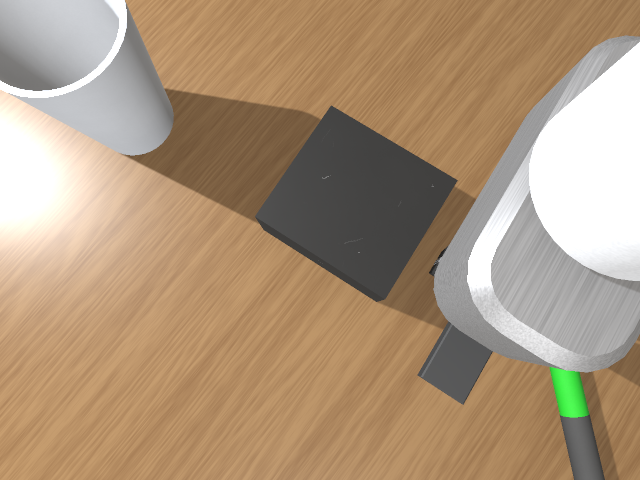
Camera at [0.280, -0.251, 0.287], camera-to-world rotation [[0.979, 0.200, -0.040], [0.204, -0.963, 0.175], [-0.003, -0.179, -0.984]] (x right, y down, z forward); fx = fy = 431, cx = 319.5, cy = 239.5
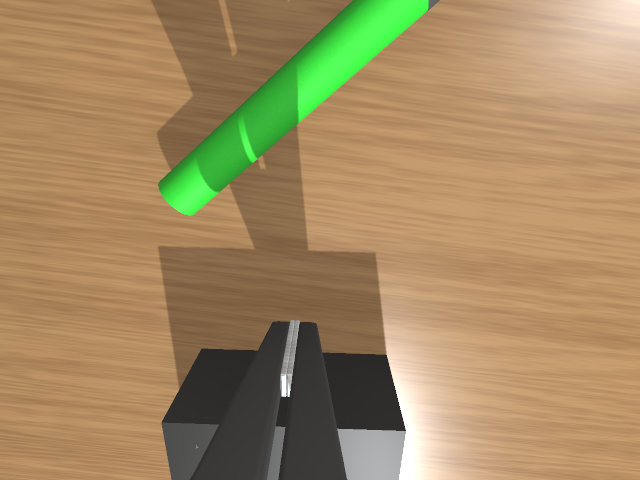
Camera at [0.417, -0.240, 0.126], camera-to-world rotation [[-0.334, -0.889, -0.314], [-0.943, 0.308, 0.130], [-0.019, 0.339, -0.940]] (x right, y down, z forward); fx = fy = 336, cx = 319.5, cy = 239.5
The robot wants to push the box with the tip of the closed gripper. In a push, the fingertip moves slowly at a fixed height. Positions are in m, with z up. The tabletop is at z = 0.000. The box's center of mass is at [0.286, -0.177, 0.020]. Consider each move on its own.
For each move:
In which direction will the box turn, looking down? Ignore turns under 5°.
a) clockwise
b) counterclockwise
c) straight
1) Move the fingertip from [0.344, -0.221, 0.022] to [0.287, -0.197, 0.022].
a
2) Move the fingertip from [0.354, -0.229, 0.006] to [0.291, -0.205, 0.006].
a
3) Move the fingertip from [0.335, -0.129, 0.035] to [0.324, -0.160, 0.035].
a
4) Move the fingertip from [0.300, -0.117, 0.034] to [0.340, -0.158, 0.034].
a
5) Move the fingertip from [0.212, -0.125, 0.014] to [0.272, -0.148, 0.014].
a
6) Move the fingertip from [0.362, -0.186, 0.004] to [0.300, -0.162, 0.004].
b
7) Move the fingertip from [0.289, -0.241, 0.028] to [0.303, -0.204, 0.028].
b
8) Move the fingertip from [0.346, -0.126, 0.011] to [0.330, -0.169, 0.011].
a
